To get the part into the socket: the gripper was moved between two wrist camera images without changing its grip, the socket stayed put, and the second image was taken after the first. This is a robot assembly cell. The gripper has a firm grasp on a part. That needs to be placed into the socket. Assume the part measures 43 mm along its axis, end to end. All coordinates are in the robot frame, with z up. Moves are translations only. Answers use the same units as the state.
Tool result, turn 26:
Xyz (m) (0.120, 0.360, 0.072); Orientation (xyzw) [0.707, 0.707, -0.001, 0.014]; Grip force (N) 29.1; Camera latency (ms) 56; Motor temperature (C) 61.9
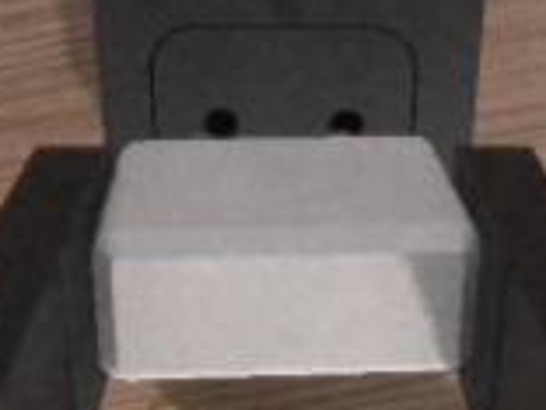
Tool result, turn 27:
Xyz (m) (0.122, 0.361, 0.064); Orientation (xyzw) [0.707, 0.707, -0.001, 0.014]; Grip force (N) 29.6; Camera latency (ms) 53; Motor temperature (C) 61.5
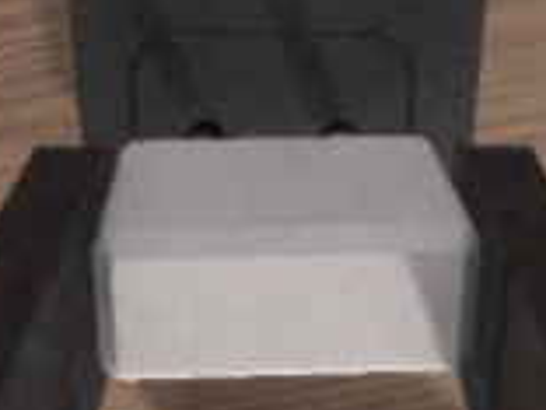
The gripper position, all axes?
(0.122, 0.361, 0.064)

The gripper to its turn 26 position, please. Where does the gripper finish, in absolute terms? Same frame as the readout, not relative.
(0.120, 0.360, 0.072)
